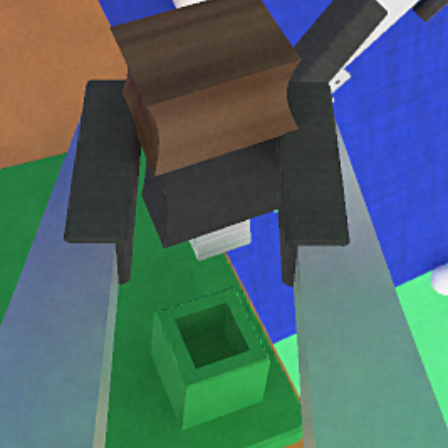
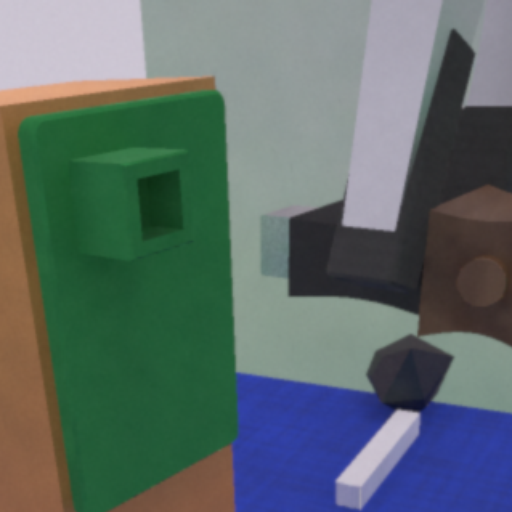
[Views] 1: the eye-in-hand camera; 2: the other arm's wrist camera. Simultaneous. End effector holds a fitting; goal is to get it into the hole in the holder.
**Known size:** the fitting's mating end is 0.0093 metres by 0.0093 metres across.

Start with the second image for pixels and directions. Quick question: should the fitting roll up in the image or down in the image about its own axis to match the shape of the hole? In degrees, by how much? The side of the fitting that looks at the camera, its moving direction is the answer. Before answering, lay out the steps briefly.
Across its leading end, its midline runs from (274,267) to (275,211)
Matched to the hole, that would run from (275,267) to (275,211)
So it's rolled about 2° up in the image
So: Down, 2 deg
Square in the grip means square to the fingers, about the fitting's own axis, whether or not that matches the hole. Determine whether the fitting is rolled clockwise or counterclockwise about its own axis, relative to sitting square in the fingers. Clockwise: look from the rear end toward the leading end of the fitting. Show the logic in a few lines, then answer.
Across its leading end, its midline runs from (274,267) to (275,211)
Square in the fingers, that would run from (269,267) to (280,211)
So it's rolled about 22° counterclockwise
So: Counterclockwise
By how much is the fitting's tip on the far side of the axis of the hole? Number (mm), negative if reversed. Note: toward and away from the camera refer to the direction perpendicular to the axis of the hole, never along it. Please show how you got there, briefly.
The second image: leading end at (275,239), hole at (161,205)
The first image: leading end at (214,231), hole at (211,334)
Let g be the gap along the axis, d the offset away from the second image's camera, and s the offset downward in the second image
s ≈ 3.5 mm
In the second image it looks 18.8 mm out along the axis: 0.71 g + 0.7 d - 0.01 s = 18.8
In the first image it looks -1.9 mm across the axis (right is positive): -0.97 d - 0.26 s = -1.9
Solving: g = 25.5 mm, d = 1.0 mm
So: 1.0
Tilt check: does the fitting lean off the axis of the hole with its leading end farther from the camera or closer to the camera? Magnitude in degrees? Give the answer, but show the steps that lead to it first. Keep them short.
If it were straight, the fitting would be seen about 53° from end-on
It's seen about 60° from end-on
Its rear end leans 60 - 53 = 7° farther from the camera, so its leading end points closer to the camera
So: Closer, 7 deg
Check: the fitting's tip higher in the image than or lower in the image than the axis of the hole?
Lower
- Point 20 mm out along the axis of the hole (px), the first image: (220,268)
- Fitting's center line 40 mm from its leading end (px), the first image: (204,61)
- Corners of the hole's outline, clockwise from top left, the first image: (174,319), (226,302), (250,350), (195,369)
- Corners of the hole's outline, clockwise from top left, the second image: (136,178), (179,169), (183,229), (142,241)
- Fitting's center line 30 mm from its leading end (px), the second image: (458,258)
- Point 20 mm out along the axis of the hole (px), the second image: (248,214)
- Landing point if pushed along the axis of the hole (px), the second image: (163,225)
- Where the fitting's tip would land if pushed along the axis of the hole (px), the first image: (203,318)
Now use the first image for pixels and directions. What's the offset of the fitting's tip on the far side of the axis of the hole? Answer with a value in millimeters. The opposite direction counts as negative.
3.1
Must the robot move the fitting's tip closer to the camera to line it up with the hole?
Yes
